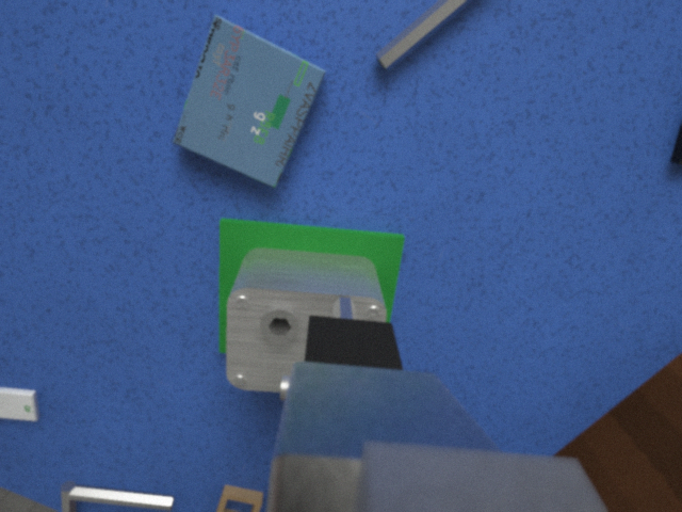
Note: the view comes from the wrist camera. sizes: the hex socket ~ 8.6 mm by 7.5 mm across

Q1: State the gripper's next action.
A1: Move the held Allen key 23 mm left and 11 mm farther from the camera. Then slide it straight in.
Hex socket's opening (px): [279, 326]
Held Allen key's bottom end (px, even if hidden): [343, 305]
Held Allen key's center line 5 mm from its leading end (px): [344, 312]
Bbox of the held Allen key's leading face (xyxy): [334, 297, 352, 312]
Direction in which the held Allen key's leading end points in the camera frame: [-0.02, -0.39, 0.92]
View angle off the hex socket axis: 33°
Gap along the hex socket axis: 2 mm
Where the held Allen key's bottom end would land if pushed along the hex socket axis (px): [343, 302]
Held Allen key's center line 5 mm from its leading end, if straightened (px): [344, 312]
